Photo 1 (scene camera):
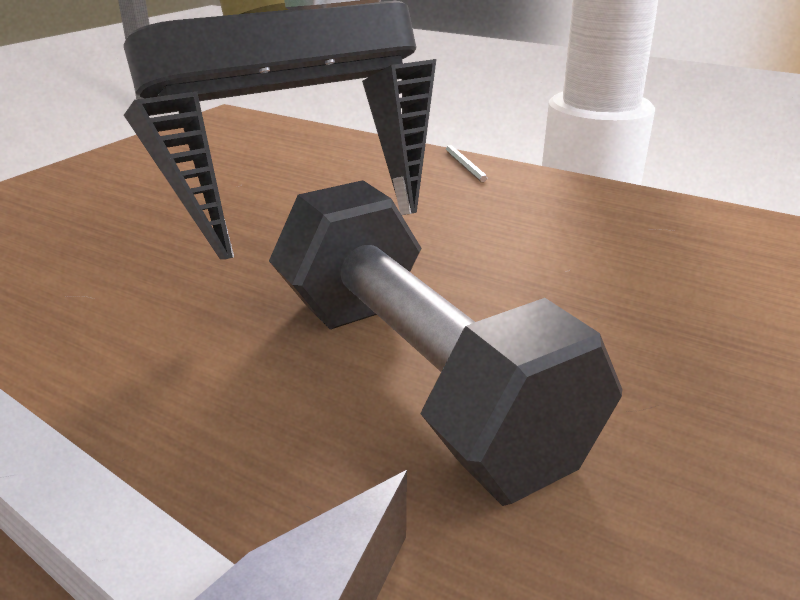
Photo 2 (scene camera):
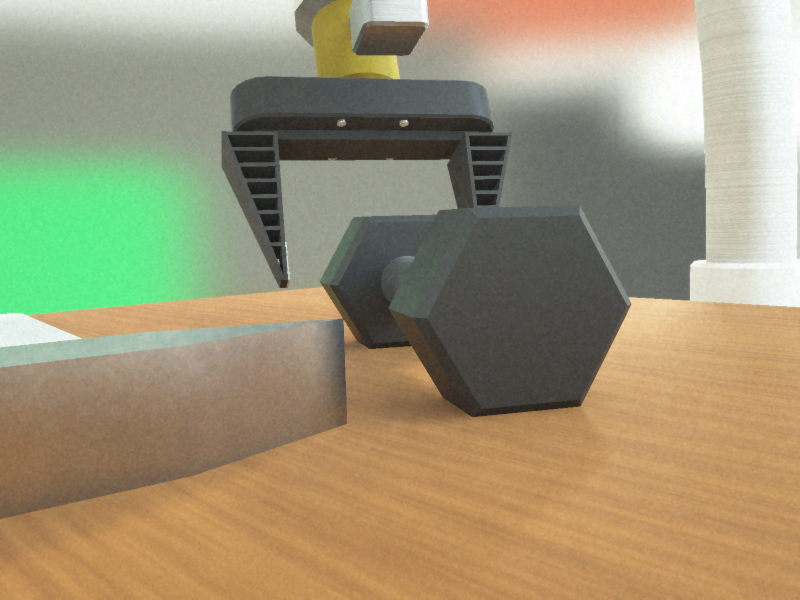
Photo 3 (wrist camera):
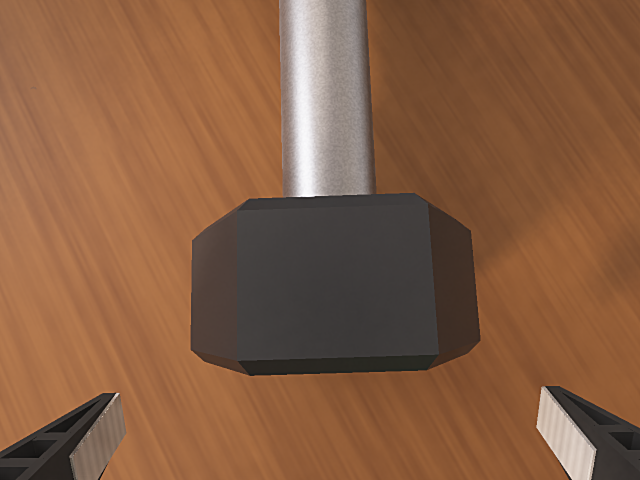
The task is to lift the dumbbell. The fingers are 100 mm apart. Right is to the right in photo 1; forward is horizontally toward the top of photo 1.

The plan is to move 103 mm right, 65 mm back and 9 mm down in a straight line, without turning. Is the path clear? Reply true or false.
false
